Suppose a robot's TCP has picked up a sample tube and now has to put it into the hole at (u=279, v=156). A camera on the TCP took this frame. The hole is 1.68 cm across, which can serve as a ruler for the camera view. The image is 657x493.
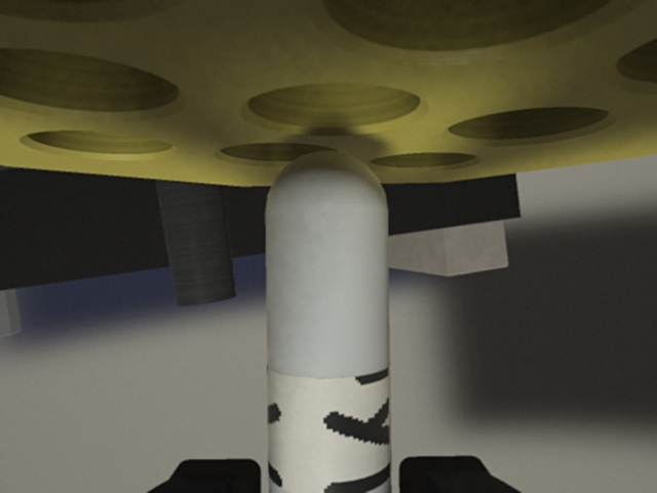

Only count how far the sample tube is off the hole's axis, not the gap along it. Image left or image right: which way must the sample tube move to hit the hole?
Image left
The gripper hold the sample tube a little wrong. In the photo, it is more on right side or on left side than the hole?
Right side
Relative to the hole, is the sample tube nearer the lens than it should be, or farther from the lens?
Nearer
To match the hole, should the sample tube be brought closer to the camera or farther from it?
Farther
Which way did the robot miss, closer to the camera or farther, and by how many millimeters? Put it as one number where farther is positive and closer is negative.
-13 mm
